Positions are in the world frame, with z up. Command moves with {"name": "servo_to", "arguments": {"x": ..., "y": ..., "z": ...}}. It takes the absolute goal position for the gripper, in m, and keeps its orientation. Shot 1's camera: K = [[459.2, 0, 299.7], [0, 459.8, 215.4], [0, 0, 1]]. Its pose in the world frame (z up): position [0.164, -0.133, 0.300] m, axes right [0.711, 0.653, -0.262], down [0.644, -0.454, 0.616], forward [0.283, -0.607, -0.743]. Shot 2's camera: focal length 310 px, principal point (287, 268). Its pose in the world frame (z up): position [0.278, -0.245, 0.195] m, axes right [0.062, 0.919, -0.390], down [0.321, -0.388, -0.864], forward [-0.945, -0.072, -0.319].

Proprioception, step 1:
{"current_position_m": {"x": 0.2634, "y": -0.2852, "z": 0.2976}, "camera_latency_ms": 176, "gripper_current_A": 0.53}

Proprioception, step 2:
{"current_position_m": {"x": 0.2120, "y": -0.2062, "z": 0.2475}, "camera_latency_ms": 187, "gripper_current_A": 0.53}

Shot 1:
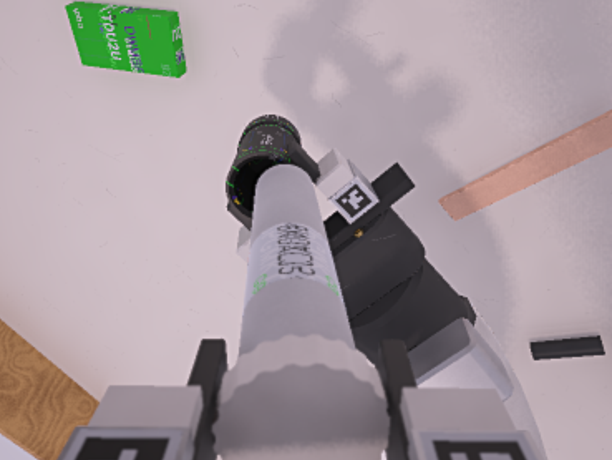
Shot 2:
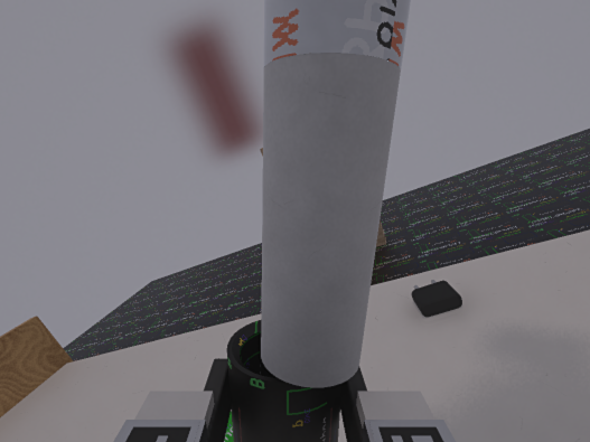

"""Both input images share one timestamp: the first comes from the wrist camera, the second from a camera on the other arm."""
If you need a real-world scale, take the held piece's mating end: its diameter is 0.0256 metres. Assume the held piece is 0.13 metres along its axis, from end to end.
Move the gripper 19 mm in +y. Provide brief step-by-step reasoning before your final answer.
Now at {"x": 0.2120, "y": -0.2062, "z": 0.2475}
Move by {"x": 0.0000, "y": 0.0190, "z": 0.0000}
x: 0.2120 + 0.0000 = 0.2120
y: -0.2062 + 0.0190 = -0.1872
z: 0.2475 + 0.0000 = 0.2475
Answer: {"name": "servo_to", "arguments": {"x": 0.2120, "y": -0.1872, "z": 0.2475}}
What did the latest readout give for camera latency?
187 ms
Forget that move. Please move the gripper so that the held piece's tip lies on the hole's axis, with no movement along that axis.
{"name": "servo_to", "arguments": {"x": 0.2044, "y": -0.2116, "z": 0.2498}}
